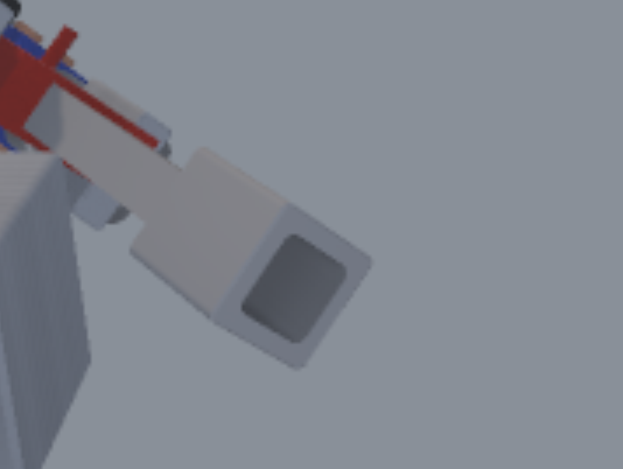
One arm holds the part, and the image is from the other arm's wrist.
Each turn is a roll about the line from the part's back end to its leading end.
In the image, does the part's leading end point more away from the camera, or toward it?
toward
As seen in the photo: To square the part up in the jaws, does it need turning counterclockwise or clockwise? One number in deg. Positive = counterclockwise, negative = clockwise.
-2
